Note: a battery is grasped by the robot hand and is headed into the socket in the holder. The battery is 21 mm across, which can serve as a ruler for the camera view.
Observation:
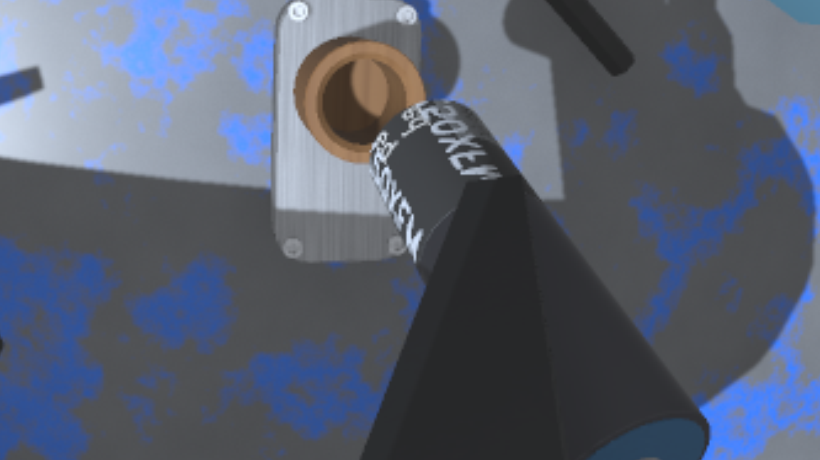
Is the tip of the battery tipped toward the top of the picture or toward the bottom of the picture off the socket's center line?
up
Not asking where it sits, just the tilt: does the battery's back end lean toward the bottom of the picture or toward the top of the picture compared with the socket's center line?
down
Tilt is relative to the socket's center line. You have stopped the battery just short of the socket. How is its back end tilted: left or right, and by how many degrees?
Right, 4°
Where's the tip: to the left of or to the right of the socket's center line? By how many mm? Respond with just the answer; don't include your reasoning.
4.9 mm left
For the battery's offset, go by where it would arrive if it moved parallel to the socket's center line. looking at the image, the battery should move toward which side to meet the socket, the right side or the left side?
the right side
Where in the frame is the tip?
[428, 153]
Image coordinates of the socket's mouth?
[366, 102]
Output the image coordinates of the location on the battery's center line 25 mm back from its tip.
[482, 241]
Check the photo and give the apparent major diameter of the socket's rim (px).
87
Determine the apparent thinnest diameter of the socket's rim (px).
84
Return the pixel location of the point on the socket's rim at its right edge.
[408, 100]
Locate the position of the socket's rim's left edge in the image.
[323, 105]
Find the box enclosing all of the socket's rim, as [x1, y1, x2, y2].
[323, 59, 408, 145]
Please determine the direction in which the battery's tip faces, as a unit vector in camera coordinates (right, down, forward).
[-0.40, -0.51, 0.77]
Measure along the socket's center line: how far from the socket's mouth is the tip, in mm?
Unclear when looking along the axis: about 79 to 102 mm. A look from the side would settle it.
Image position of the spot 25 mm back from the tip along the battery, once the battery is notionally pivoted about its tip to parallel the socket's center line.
[474, 184]
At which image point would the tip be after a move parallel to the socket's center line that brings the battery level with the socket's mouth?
[347, 98]
